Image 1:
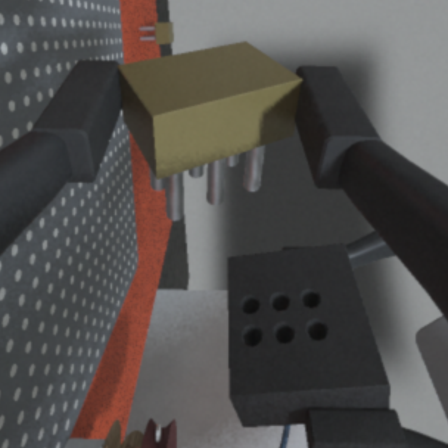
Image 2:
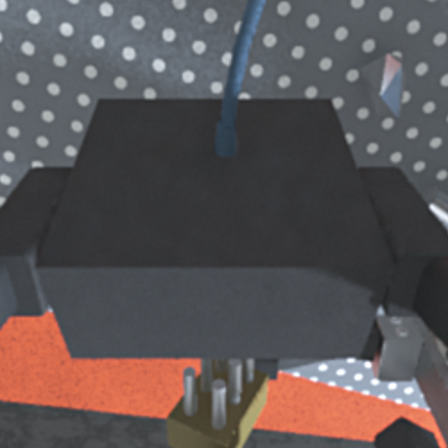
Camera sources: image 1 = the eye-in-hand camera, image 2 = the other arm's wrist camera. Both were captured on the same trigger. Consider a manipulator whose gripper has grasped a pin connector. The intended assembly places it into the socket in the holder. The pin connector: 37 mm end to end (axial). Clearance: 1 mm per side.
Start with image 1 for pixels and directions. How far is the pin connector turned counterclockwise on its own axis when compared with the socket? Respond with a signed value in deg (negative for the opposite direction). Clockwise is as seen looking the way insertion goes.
29.0
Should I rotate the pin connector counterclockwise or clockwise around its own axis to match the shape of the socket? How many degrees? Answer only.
Clockwise, 29.0°
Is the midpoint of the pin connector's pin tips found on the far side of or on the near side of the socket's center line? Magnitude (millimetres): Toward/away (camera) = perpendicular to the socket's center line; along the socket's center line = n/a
Far side, 2.5 mm
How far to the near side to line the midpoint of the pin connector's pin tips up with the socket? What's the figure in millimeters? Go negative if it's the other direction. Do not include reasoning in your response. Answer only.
2.5
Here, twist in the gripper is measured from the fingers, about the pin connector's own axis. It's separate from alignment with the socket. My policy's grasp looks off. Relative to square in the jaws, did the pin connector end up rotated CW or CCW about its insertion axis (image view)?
CCW
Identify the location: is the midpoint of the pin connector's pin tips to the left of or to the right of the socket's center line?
Left
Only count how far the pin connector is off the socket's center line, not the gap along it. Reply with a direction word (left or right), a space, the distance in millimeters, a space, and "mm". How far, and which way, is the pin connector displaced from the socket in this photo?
left 12.8 mm
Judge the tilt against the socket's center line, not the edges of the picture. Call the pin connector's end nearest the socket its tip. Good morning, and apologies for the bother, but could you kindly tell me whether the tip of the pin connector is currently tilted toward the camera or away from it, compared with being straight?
Away
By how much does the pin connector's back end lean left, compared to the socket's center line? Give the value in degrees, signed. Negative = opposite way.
-14.2
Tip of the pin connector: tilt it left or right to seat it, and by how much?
Right by 14.2°
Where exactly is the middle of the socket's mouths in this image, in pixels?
[281, 316]
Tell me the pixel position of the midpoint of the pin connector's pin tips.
[205, 185]
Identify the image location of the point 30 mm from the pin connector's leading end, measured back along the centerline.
[207, 96]
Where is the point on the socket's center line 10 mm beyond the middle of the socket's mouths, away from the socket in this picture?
[278, 302]
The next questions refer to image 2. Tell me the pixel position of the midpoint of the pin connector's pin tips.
[220, 355]
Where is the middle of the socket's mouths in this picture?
[224, 242]
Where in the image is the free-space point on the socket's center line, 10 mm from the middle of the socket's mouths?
[223, 270]
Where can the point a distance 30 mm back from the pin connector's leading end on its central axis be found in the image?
[220, 411]
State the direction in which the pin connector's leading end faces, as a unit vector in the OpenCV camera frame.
[0.00, -0.88, -0.47]
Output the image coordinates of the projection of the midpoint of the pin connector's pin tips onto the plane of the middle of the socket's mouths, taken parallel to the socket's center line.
[222, 207]
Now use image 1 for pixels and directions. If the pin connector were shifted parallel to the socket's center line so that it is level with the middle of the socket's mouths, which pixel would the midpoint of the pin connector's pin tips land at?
[248, 319]
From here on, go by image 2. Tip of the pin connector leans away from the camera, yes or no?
Yes
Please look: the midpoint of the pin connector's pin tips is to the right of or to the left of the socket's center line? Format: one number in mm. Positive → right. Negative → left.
-0.5
